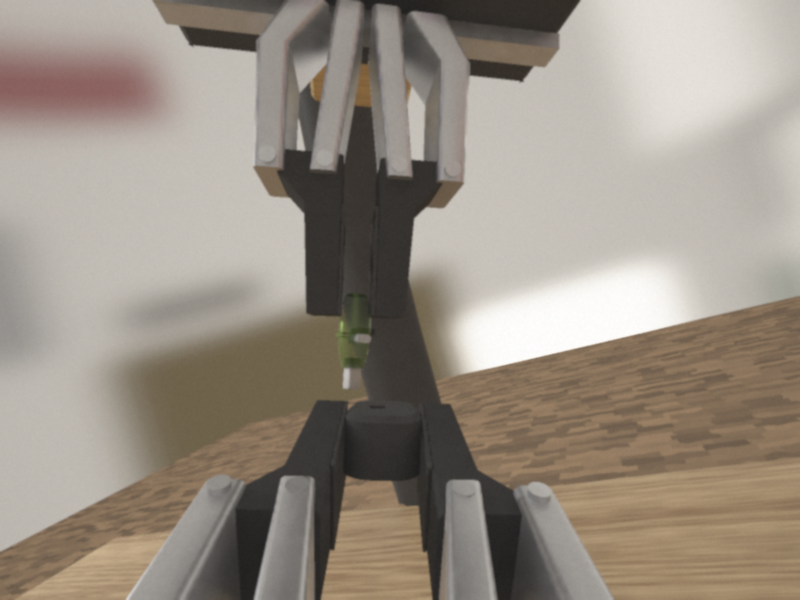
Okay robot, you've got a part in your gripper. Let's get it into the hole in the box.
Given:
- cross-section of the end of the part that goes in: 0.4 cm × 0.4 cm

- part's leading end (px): (351, 388)
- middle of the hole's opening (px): (377, 406)
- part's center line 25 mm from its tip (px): (355, 304)
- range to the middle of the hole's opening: 12.7 cm
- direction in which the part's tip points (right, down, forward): [-0.03, 0.98, -0.18]
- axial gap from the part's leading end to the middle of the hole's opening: 5 mm
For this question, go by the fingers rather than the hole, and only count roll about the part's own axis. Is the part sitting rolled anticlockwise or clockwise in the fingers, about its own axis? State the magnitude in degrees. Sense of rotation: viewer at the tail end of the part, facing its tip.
Unclear from this view: probably between 2° anticlockwise and 36° anticlockwise. I'd look again from closer, or from another side.
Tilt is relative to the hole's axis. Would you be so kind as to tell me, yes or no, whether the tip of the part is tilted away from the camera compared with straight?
No
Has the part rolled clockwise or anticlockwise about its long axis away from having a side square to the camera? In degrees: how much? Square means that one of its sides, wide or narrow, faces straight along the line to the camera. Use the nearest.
Hard to tell from this view: probably between 7° anticlockwise and 41° anticlockwise. I'd look again from closer, or from another side.
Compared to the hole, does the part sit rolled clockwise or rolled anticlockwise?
anticlockwise
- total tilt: 7°
